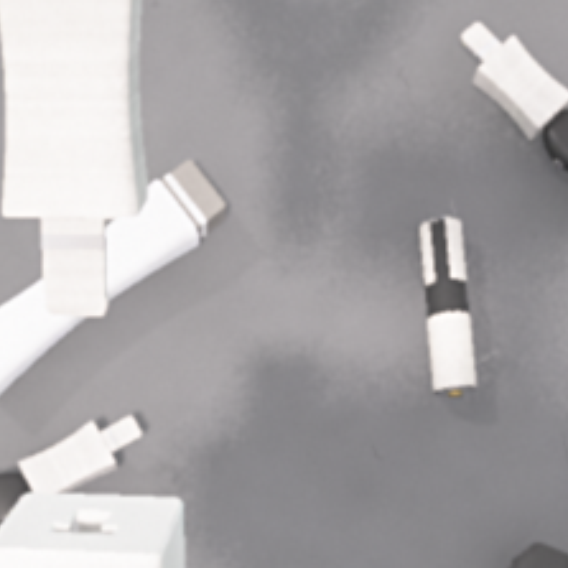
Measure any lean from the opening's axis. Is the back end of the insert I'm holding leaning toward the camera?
Yes.
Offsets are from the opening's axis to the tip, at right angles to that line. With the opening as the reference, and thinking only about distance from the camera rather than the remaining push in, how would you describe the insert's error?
Further from the camera than the target
